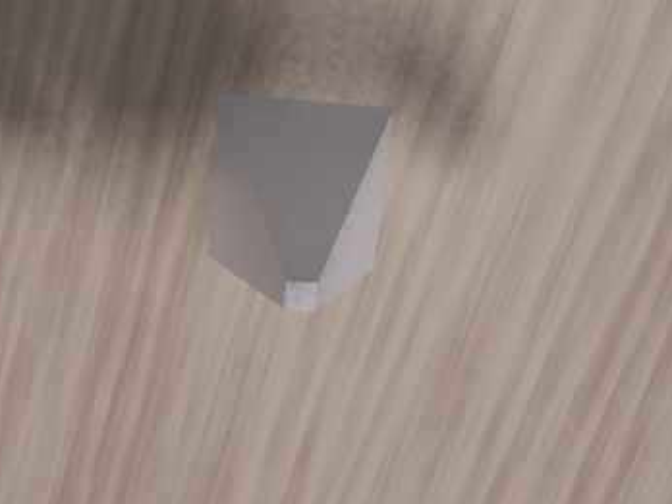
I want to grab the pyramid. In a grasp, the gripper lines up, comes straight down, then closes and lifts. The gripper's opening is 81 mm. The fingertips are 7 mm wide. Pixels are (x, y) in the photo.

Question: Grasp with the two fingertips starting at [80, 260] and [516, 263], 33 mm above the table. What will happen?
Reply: It's held firmly, and lifts cleanly.
